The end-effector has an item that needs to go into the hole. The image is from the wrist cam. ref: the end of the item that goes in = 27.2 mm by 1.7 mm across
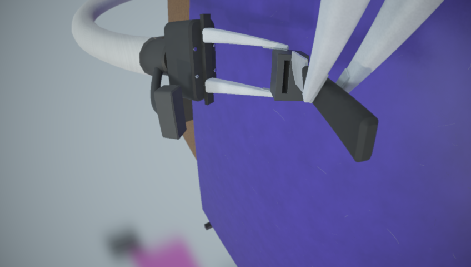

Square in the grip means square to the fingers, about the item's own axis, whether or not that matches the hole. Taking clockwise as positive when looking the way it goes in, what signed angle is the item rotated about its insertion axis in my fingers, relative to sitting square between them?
-11°
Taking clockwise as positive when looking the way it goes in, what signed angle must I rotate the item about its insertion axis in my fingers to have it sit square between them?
11°
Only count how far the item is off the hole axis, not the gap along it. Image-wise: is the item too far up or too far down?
Too far up
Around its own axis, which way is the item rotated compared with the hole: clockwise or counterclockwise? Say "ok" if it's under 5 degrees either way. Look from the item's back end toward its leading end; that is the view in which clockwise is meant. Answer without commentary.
Counterclockwise
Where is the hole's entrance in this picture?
(286, 77)
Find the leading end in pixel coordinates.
(292, 65)
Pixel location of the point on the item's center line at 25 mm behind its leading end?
(301, 73)
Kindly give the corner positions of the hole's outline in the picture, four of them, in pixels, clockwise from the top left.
(284, 60), (290, 60), (287, 93), (282, 93)
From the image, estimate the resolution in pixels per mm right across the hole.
1.1
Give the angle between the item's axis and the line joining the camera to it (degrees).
20
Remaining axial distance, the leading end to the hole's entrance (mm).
9 mm
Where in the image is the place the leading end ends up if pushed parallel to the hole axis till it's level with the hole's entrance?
(289, 63)
